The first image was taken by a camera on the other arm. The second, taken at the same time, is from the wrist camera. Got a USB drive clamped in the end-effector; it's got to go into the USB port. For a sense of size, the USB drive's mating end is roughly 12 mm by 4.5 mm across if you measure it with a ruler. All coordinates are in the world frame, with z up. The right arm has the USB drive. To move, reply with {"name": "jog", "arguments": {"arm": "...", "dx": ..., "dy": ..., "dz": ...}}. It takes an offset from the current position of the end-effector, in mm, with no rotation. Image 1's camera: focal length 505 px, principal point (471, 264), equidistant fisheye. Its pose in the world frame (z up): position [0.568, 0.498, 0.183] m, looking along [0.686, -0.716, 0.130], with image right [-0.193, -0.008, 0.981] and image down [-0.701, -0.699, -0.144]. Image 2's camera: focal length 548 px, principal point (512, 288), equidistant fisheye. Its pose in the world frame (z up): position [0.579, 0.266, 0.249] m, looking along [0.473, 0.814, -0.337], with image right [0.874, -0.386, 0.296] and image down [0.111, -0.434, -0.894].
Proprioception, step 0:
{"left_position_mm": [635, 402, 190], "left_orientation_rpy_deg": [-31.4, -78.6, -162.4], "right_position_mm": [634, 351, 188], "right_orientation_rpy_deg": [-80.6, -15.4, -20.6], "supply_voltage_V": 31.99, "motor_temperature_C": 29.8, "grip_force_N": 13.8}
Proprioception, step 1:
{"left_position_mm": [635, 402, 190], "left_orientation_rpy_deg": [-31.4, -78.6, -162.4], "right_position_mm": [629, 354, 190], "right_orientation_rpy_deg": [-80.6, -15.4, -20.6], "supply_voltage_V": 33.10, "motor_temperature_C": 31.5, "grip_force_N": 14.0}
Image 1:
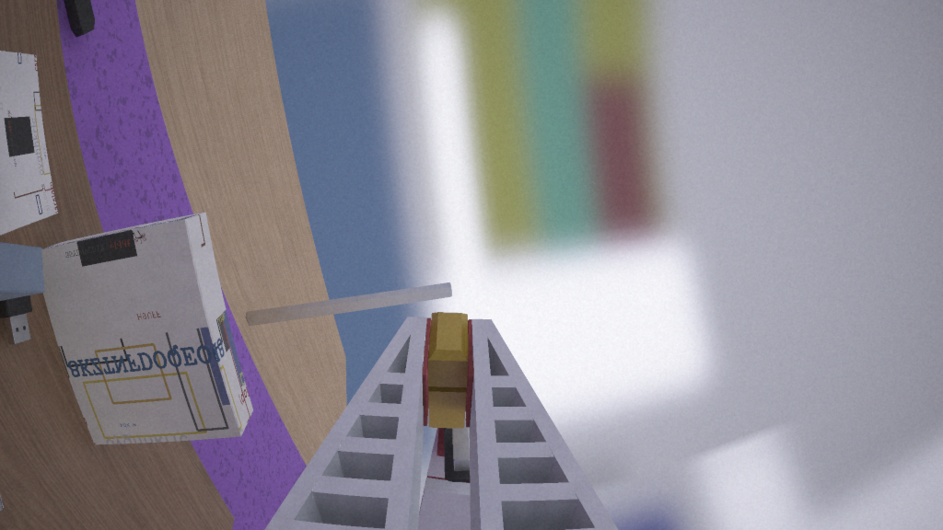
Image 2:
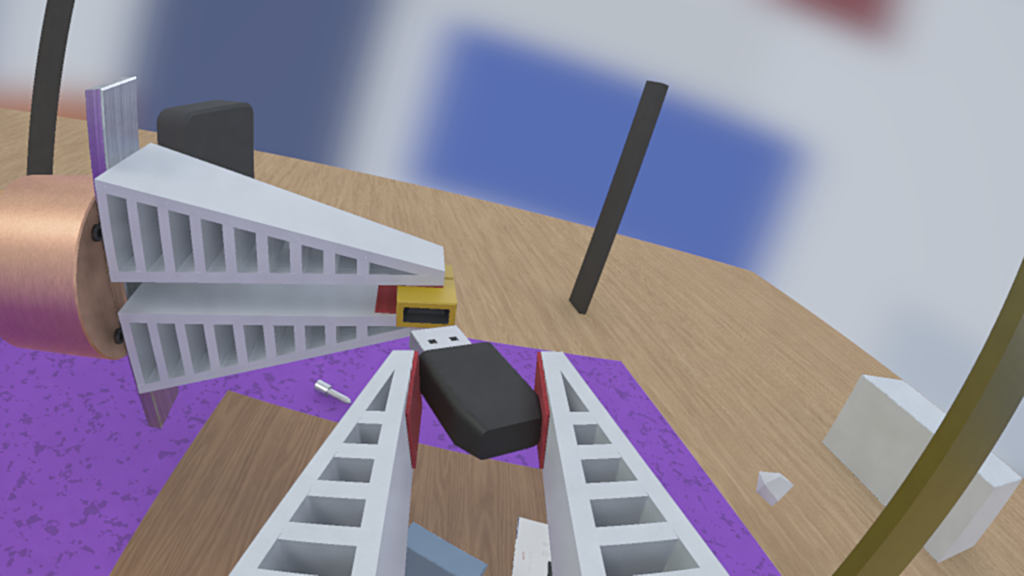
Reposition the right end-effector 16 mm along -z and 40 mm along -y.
{"name": "jog", "arguments": {"arm": "right", "dx": 0, "dy": -40, "dz": -16}}

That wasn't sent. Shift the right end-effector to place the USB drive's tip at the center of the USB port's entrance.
{"name": "jog", "arguments": {"arm": "right", "dx": 3, "dy": 15, "dz": -3}}
